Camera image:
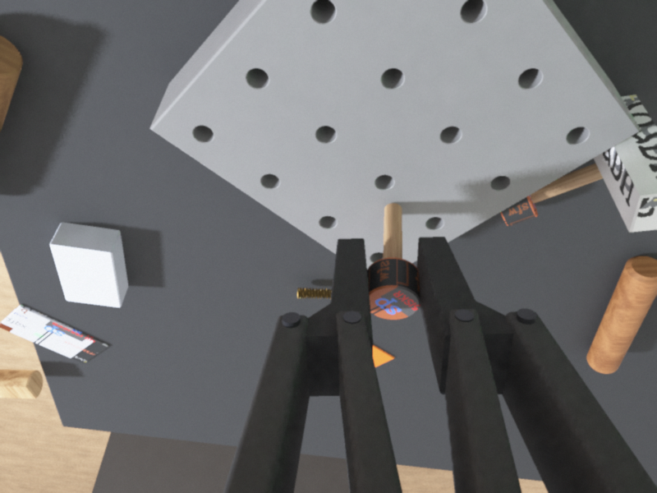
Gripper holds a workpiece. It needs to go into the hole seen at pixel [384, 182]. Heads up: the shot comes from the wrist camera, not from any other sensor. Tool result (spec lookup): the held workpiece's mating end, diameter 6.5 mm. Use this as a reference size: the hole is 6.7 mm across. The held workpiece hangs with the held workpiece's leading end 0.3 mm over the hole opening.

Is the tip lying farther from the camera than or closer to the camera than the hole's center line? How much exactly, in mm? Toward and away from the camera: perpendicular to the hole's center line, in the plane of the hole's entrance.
farther, 13 mm
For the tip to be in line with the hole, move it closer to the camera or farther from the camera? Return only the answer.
closer
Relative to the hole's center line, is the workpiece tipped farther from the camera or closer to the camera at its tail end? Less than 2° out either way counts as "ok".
ok
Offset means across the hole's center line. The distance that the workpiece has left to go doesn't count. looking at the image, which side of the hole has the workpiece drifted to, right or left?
right
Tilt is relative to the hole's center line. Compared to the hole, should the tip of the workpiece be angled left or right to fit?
Left.
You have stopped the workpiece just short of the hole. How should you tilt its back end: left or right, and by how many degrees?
Right, 3.1°
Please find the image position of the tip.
(393, 208)
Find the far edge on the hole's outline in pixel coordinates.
(385, 189)
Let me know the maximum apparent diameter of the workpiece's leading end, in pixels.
18 px
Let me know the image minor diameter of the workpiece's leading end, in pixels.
13 px
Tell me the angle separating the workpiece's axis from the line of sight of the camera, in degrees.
42.7°
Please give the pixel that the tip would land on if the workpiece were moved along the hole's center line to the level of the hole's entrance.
(393, 208)
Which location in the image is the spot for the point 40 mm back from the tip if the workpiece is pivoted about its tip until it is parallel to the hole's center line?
(399, 295)
